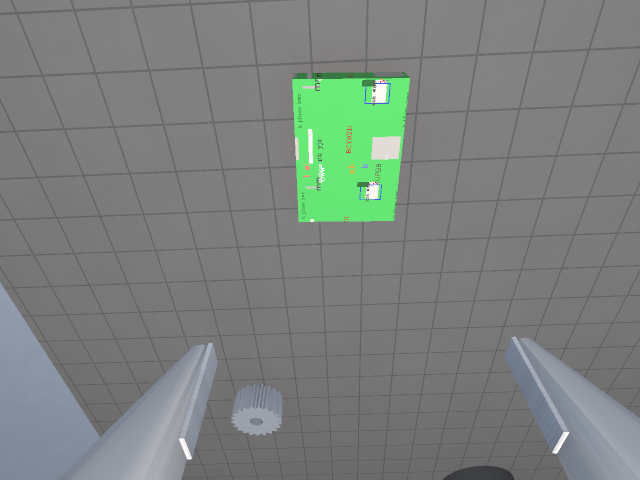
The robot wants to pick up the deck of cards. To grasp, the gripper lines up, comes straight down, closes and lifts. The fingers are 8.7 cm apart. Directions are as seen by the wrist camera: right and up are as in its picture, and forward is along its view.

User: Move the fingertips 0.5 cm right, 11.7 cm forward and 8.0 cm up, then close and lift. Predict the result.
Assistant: It's held firmly, and lifts cleanly.

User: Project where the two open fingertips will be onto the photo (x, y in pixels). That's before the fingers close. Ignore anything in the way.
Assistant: (275, 163) and (420, 159)

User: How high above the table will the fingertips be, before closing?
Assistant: 1.0 cm

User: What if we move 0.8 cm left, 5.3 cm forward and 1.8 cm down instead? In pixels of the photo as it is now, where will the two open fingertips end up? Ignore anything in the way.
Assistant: (231, 358) and (430, 354)

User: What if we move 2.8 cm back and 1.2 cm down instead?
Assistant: (181, 443) and (568, 436)
